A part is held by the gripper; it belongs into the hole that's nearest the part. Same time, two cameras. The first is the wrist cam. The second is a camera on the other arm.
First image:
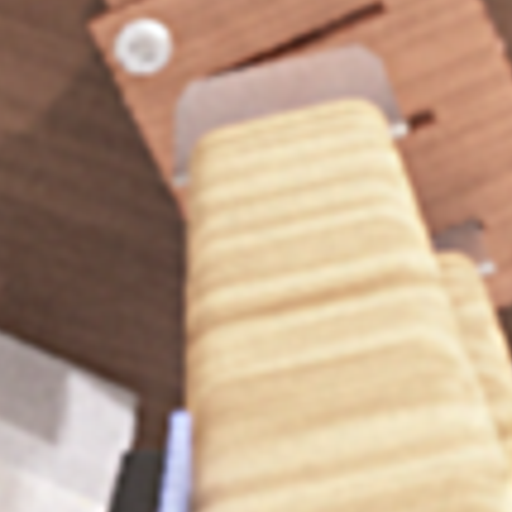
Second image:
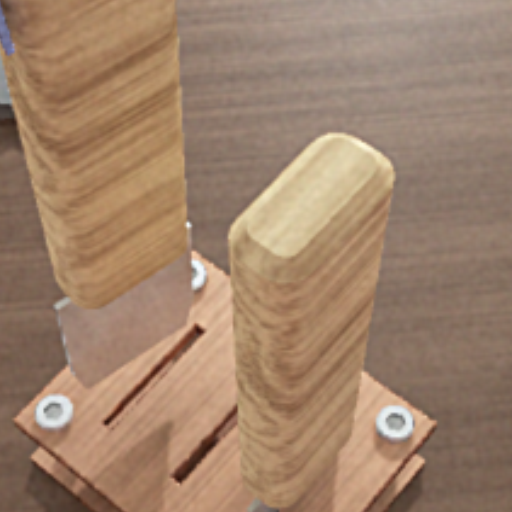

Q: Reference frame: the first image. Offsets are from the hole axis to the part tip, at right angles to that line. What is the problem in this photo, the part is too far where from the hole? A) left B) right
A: A

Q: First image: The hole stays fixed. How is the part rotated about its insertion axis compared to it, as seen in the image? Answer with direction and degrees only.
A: clockwise 12 degrees

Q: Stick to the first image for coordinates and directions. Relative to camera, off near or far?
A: Near

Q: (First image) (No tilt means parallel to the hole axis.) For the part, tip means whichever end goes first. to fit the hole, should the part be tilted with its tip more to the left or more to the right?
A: right

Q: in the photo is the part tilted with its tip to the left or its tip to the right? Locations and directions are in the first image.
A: left
